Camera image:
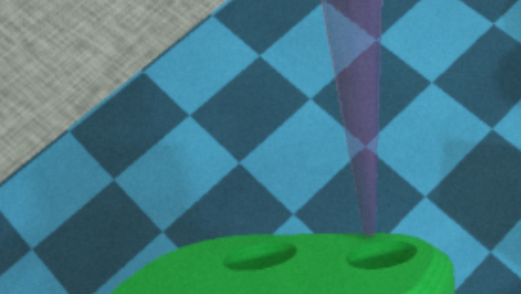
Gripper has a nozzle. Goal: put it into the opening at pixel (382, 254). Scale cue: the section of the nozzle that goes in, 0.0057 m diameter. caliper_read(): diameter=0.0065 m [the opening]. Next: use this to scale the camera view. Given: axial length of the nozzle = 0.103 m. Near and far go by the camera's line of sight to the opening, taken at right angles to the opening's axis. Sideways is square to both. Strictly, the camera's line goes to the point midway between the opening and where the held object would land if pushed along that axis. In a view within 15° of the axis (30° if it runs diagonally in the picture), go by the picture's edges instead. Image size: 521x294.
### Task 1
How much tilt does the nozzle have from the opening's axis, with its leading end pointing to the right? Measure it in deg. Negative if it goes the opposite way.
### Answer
0.0

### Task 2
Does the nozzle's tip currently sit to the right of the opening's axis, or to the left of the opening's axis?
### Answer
left

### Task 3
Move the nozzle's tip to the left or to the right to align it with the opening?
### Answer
right

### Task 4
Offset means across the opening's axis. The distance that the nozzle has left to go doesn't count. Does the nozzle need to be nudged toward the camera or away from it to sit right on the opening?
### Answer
Toward it

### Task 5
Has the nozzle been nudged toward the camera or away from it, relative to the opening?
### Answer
Away from it

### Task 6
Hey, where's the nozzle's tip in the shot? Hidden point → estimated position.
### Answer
(369, 234)

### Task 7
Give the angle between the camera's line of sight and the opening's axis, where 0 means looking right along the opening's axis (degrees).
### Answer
67.3°

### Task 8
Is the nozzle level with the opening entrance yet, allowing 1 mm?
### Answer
yes

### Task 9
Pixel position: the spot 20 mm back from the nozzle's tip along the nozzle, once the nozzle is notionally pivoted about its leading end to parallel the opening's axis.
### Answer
(354, 39)

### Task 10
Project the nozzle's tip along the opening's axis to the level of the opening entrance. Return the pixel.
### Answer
(369, 237)
